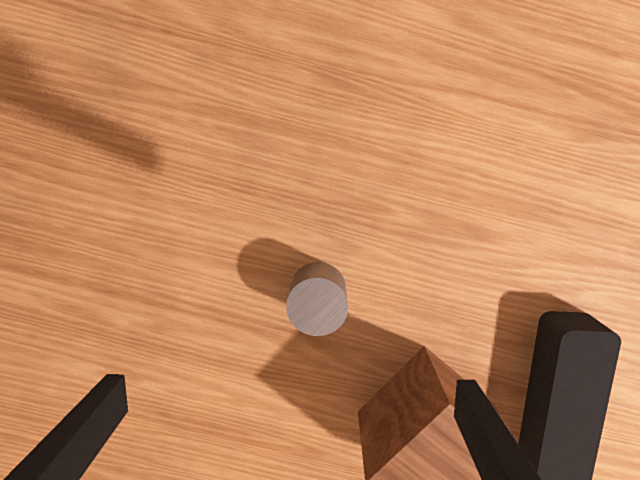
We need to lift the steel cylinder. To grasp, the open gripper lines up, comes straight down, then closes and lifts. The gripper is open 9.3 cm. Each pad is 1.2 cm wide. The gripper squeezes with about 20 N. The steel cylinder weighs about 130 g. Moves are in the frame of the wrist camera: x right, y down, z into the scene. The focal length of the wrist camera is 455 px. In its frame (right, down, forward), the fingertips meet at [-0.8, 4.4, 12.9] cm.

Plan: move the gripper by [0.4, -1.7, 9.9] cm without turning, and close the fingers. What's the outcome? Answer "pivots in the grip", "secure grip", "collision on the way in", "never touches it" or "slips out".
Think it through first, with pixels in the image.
Open fingertips: [218, 293] and [404, 295]
Their height above the table: 1.0 cm
Way in: clear.
The fingers overlap it by 1.5 cm from their tips.
Width at the pads: 2.8 cm
Once gripped, the pads press on it head-on.
Weight: about 130 g
Center of mass: [317, 297], 0.1 cm horizontally from the middle of where it's gripped
The pads can hold that.
Answer: secure grip

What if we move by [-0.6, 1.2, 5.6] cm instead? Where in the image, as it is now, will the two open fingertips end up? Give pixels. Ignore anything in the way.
[169, 376] and [398, 380]

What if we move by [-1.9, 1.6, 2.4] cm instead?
[99, 417] and [375, 422]

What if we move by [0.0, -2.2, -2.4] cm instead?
[81, 334] and [486, 339]

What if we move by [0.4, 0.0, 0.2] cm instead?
[144, 391] and [468, 396]
